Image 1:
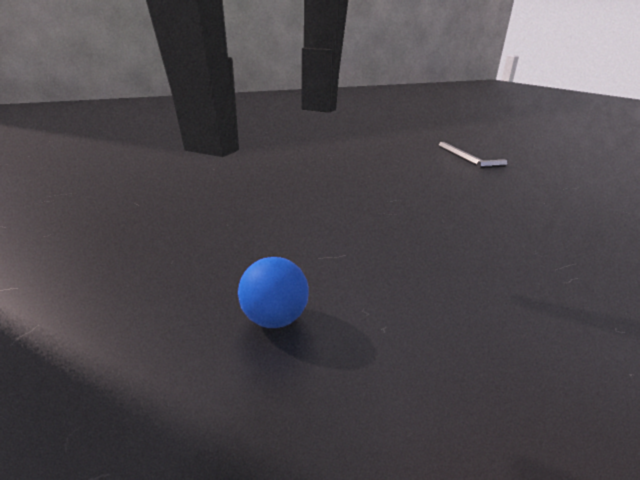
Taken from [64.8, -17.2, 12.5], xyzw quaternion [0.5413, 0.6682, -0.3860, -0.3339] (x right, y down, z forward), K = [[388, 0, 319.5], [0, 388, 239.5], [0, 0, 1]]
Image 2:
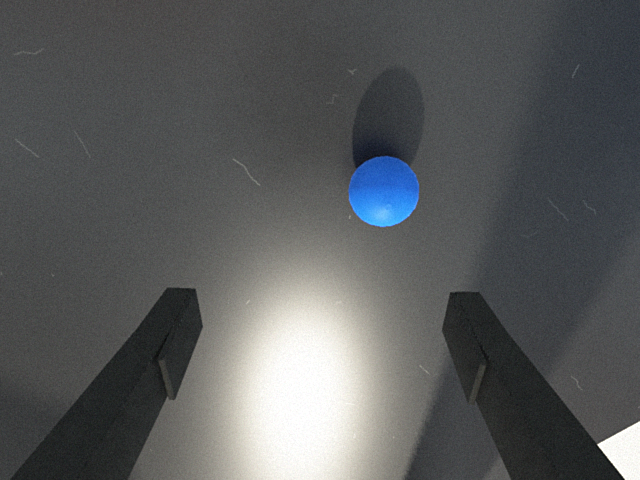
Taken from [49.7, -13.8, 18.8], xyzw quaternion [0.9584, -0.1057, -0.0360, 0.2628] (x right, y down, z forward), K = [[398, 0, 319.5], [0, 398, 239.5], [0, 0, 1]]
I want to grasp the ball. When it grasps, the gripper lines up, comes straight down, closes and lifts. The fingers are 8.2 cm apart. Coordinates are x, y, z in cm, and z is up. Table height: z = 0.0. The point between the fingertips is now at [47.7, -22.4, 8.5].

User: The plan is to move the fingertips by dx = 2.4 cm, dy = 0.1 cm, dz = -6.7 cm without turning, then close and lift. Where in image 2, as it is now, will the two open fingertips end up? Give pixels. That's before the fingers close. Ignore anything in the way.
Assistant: [286, 204] and [461, 207]

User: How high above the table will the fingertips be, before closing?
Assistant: 1.9 cm

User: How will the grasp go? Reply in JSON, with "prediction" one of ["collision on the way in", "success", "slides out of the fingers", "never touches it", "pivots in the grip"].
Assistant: {"prediction": "success"}

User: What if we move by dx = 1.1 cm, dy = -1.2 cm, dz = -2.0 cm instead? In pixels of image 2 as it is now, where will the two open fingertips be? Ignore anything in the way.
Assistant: [252, 292] and [462, 294]

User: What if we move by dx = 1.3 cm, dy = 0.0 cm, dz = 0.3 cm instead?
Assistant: [235, 307] and [489, 311]
